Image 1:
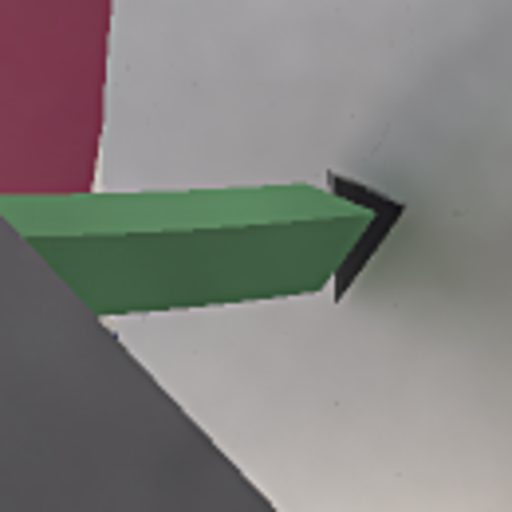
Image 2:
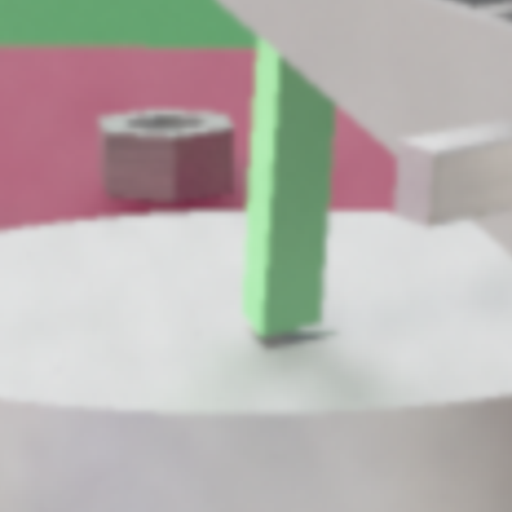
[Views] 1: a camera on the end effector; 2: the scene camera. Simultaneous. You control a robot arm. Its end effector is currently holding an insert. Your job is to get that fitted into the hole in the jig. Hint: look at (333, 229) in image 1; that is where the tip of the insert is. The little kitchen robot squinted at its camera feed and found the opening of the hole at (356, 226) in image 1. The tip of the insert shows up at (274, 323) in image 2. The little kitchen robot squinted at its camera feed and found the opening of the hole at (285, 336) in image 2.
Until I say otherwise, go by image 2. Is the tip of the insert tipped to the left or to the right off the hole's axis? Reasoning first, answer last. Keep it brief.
Tip at (274, 323)
30 mm back along its center line: (289, 97)
If it were straight, that would be at (270, 92)
The difference has a component of 19.0 px to the right
At about 8.02 px/mm, that's 19.0 / 8.02 = 2.4 mm
Its rear end leans asin(2.4 / 30) = 5° that way, so its tip points to the left
Final answer: Left
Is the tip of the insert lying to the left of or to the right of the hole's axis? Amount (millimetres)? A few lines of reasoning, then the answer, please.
Tip at (274, 323), hole at (285, 336)
Gap along the axis ≈ 1.7 mm
Pushed straight in, it lands at (275, 337)
Its miss has a component of 10.0 px to the left
Scale that way ≈ 7.88 px/mm
Offset = 10.0 / 7.88 = 1.3 mm
Final answer: 1.3 mm left
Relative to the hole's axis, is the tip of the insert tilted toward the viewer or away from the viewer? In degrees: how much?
4° away
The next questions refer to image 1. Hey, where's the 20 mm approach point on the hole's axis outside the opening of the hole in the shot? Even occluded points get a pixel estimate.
(173, 223)
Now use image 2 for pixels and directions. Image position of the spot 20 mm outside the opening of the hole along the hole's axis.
(282, 183)
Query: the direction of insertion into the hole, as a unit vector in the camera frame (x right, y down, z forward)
[-0.02, 0.96, 0.27]
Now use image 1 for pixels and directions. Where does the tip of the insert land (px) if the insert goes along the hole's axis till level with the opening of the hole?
(347, 229)
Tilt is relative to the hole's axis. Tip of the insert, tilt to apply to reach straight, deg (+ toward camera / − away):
5°
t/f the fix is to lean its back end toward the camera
false
